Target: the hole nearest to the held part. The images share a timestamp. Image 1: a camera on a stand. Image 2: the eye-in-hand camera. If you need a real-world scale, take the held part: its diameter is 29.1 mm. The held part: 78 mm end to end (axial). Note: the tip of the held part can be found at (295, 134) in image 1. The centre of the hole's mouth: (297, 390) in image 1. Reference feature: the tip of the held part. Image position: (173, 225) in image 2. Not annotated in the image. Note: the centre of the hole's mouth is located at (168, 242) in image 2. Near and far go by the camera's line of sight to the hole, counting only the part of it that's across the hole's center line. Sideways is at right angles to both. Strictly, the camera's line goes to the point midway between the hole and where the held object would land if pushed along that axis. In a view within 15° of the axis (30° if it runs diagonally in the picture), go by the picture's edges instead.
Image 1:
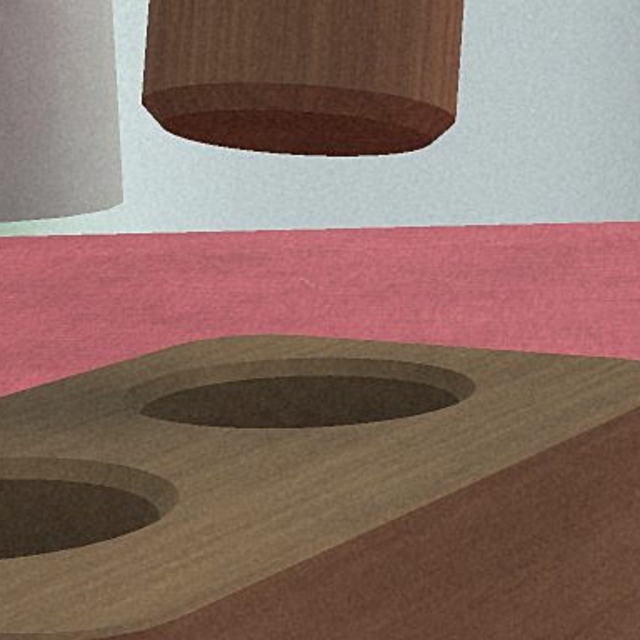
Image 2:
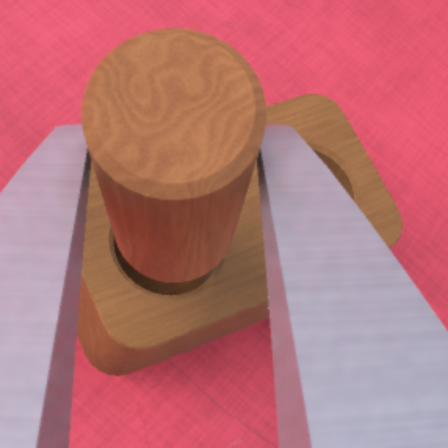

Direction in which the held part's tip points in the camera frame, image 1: [-0.08, 1.00, -0.04]
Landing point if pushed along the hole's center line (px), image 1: (304, 378)
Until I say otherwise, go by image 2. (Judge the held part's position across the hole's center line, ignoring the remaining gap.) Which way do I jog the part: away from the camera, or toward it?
away
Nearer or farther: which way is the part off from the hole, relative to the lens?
Nearer
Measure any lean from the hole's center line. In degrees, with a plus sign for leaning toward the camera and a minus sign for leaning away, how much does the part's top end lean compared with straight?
+14°
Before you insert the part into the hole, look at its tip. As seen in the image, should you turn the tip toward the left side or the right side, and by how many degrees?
The left side, 7 degrees
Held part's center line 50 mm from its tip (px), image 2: (173, 162)
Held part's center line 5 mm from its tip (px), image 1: (299, 80)
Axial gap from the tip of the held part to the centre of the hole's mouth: 0.0231 m
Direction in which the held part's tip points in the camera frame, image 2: [0.00, 0.43, 0.90]
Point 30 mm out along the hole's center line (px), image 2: (195, 198)
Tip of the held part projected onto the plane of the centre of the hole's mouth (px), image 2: (154, 256)
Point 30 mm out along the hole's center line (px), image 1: (286, 63)
